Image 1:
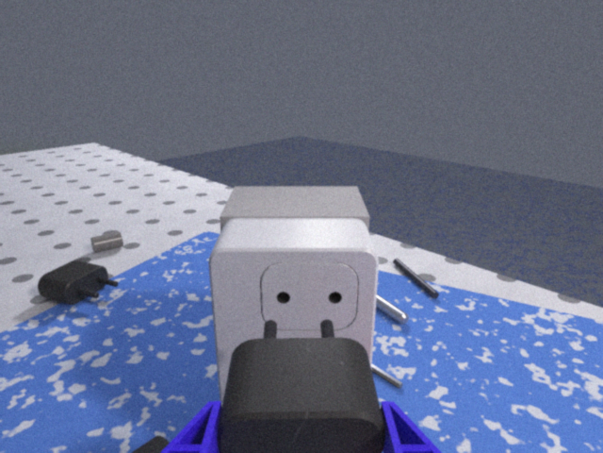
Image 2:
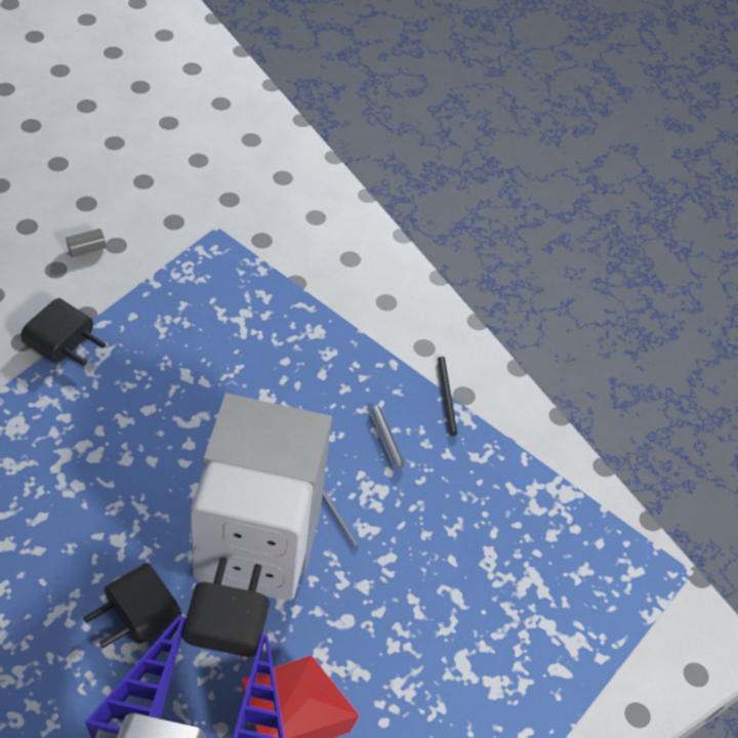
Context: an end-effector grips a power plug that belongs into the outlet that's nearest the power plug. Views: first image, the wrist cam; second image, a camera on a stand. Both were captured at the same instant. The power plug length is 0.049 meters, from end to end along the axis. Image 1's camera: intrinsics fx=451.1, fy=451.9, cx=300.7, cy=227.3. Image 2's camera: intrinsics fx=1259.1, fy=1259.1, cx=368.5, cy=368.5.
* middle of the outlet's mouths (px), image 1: (309, 297)
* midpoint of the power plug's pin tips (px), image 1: (298, 324)
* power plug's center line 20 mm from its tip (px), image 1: (299, 364)
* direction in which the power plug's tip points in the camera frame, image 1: [-0.02, -0.41, 0.91]
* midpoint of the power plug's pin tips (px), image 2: (241, 561)
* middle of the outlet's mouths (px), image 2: (254, 539)
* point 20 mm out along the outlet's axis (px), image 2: (245, 571)
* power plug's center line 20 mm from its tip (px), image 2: (232, 595)
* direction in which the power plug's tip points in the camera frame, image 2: [0.18, -0.81, 0.55]
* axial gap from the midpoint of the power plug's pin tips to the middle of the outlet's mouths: 14 mm
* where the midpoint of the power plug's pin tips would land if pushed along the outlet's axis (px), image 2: (247, 539)
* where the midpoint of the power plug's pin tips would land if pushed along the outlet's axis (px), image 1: (298, 303)
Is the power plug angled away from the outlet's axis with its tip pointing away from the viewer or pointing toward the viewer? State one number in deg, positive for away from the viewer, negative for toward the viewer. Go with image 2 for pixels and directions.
-3
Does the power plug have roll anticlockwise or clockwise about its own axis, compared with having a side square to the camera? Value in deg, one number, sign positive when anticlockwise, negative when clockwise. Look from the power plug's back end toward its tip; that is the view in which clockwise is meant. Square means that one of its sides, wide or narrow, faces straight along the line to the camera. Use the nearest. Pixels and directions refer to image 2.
6
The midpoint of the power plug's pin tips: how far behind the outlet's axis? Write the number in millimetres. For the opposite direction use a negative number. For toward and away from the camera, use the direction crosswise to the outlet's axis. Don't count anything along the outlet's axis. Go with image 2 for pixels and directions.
3
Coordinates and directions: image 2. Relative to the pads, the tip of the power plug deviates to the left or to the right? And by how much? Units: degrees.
1° left
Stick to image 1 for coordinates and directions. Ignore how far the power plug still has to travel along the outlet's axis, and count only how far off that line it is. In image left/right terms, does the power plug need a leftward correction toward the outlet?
No
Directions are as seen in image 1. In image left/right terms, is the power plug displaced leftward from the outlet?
Yes
